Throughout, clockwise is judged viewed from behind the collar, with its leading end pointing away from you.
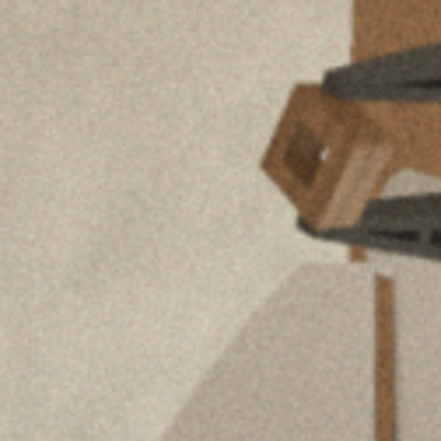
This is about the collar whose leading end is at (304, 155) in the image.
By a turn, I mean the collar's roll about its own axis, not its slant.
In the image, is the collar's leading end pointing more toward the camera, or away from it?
toward
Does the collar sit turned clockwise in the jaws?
no
